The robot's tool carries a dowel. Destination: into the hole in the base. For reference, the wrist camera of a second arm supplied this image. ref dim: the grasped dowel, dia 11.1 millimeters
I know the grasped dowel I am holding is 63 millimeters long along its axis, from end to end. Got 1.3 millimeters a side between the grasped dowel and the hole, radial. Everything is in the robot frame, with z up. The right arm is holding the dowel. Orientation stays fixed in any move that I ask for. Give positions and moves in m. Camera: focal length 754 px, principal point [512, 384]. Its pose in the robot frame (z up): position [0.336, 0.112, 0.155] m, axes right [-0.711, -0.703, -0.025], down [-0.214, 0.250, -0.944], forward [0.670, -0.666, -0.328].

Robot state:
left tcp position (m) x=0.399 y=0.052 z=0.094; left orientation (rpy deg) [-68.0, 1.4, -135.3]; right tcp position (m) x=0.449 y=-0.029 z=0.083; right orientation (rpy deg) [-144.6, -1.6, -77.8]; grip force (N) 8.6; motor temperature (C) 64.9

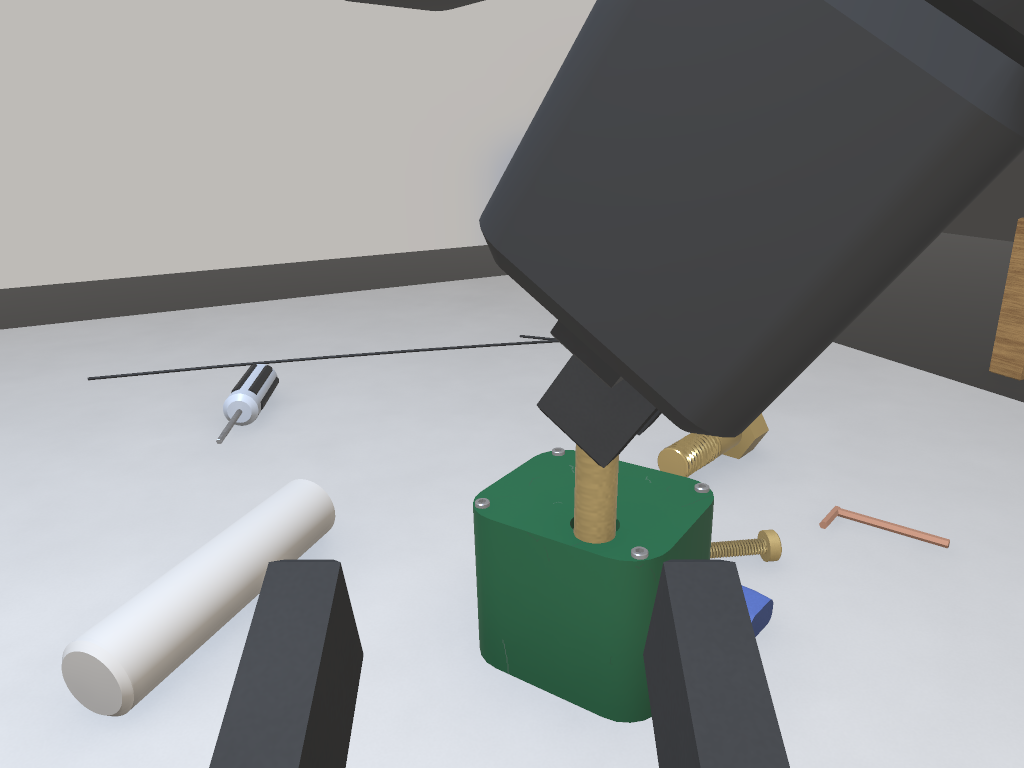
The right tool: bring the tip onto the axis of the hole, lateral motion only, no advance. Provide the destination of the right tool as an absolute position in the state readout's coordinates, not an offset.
x=0.452 y=-0.033 z=0.083
